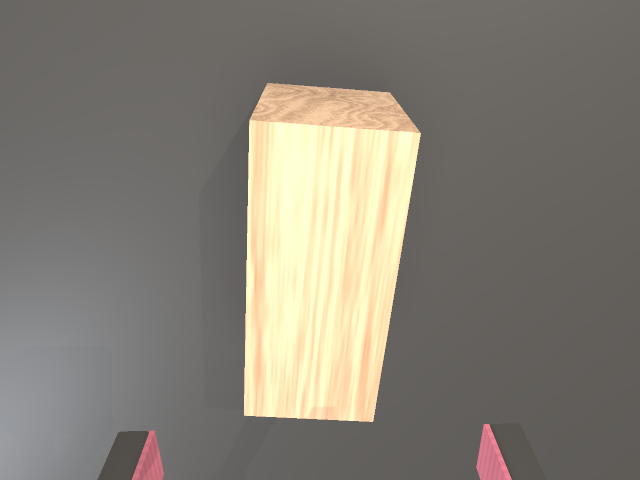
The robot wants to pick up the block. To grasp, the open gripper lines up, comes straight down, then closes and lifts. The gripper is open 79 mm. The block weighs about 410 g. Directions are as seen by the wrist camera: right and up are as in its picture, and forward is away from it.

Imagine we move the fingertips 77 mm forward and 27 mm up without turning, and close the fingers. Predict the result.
The fingers miss it, and close on air.

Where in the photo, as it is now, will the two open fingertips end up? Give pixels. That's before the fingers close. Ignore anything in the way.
(220, 304) and (419, 300)

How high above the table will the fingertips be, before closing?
89 mm

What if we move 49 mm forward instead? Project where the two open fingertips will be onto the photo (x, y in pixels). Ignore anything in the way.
(204, 394) and (435, 389)

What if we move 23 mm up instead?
(160, 360) and (479, 354)
